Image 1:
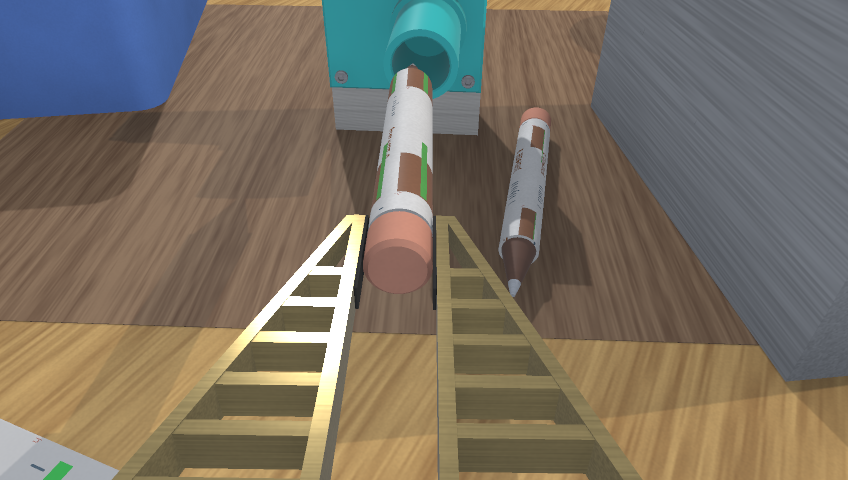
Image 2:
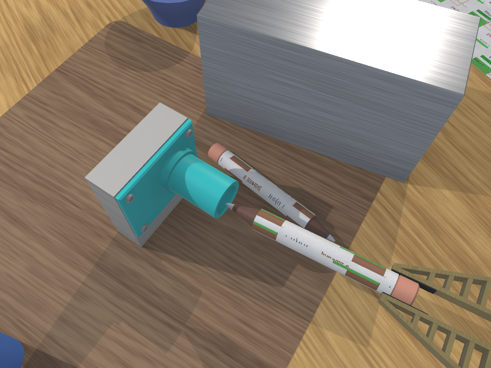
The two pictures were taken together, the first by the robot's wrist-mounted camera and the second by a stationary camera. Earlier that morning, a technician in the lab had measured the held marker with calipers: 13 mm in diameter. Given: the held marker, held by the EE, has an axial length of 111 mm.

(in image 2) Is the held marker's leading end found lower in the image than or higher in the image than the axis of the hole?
lower
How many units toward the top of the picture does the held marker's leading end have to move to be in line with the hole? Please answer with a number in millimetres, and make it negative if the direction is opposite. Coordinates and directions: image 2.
2.1
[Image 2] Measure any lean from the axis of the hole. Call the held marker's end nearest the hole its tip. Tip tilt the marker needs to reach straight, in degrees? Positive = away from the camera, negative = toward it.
-2°
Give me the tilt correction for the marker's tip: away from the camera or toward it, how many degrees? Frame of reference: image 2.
Toward the camera, 2°
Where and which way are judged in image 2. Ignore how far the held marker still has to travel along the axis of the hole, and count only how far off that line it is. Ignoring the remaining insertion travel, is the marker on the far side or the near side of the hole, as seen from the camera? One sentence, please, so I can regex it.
It is on the near side.
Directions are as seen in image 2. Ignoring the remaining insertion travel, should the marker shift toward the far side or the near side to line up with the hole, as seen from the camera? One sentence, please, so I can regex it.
It should shift toward the far side.
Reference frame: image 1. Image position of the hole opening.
[420, 66]
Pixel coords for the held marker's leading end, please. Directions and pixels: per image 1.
[412, 65]
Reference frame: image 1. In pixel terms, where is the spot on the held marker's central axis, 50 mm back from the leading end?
[408, 128]
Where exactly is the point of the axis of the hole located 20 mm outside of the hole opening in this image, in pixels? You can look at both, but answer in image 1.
[415, 92]
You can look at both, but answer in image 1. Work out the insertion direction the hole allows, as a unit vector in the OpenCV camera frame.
[0.08, -0.62, 0.78]
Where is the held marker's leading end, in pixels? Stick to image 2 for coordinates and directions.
[226, 203]
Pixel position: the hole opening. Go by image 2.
[226, 199]
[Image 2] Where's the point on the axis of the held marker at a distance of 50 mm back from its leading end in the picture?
[304, 241]
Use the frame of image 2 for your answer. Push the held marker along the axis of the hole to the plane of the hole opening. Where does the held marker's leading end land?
[224, 202]
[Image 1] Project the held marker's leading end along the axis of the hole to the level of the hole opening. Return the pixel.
[413, 64]
